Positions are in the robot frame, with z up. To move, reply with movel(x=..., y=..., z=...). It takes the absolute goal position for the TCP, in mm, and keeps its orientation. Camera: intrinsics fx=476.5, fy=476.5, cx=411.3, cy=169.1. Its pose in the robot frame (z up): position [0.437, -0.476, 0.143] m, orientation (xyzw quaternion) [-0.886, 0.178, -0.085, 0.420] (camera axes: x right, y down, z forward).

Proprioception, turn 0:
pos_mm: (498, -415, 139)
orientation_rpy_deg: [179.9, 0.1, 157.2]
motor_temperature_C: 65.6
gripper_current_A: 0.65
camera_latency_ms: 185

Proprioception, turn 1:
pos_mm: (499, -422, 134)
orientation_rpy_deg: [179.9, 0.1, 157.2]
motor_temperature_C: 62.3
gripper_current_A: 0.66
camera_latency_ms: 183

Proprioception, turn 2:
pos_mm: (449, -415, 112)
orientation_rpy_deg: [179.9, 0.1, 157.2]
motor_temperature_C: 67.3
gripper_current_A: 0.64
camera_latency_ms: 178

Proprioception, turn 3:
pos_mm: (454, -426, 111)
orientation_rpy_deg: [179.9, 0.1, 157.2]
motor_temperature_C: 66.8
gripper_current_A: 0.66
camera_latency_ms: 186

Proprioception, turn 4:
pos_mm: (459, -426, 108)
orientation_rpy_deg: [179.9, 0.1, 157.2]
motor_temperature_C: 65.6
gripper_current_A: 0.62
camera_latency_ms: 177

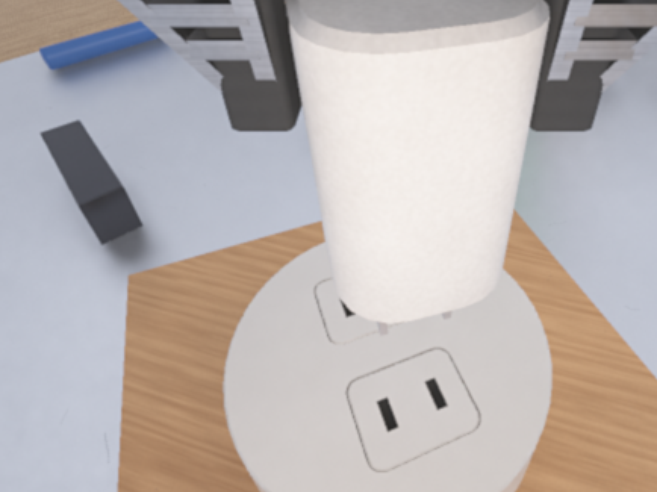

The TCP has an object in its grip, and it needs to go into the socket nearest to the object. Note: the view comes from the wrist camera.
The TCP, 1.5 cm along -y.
movel(x=459, y=-441, z=108)

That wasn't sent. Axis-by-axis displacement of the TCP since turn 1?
(-40, -4, -26)
